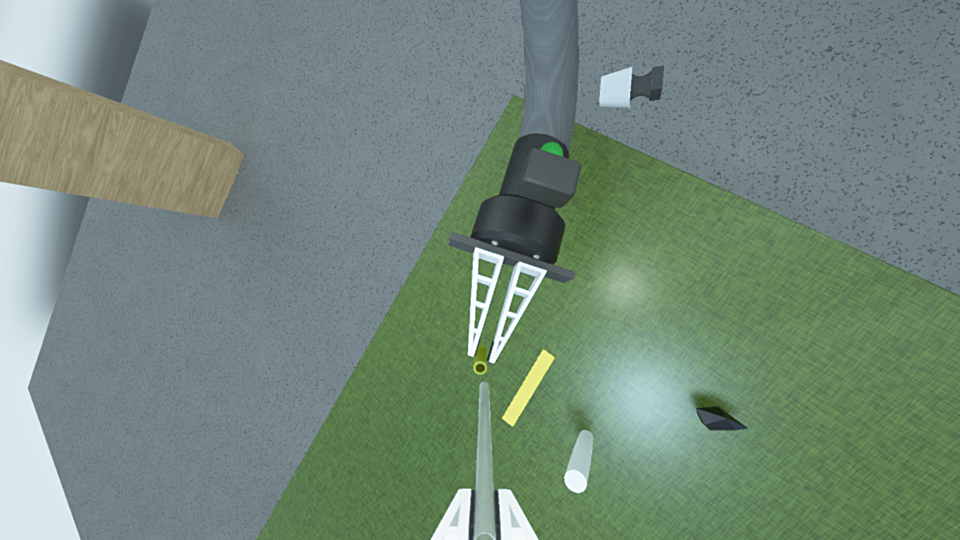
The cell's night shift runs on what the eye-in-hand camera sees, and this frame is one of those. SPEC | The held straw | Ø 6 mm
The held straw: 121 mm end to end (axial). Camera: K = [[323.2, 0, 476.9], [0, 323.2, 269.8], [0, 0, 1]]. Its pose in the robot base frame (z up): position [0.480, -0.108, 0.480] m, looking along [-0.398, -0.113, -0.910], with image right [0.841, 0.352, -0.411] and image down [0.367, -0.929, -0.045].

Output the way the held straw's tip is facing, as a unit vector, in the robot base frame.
[-0.37, -0.12, -0.92]
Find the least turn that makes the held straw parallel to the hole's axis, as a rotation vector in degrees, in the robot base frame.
[6, 3, -3]
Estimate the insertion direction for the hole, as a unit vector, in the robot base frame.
[-0.43, -0.01, -0.90]
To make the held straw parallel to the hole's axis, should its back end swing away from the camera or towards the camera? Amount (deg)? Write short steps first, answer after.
If it were straight, the held straw would be seen about 26° from end-on
It's seen about 19° from end-on
Its back end leans 26 - 19 = 7° towards the camera, so its tip points away from the camera
Answer: Away, 7°
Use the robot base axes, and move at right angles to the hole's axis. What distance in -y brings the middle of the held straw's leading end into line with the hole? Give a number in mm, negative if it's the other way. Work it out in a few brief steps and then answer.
Move right ≈ -2.8 mm, along [0.84, 0.36, -0.40]
Move away from the camera ≈ 0.1 mm, along [0.33, -0.93, -0.15]
y: -2.8 × 0.36 + 0.1 × -0.93 = -1.1 mm
Answer: +1.1
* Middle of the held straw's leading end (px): (484, 386)
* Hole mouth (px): (480, 368)
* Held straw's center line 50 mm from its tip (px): (484, 421)
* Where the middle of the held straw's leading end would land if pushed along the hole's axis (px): (484, 367)
